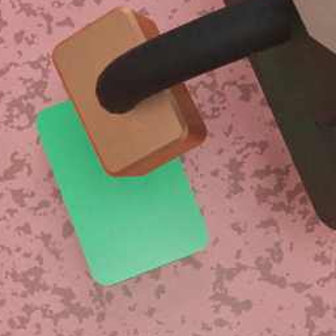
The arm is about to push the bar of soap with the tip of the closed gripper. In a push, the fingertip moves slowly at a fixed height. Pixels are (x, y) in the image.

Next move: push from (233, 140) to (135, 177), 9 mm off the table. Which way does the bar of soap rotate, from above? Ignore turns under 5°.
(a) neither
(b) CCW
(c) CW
a
